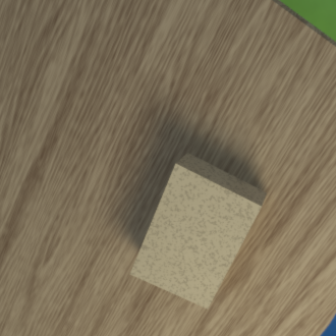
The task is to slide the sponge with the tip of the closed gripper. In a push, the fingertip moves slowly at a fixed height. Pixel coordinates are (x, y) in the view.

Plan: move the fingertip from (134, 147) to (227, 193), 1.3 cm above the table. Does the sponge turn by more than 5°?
Yes
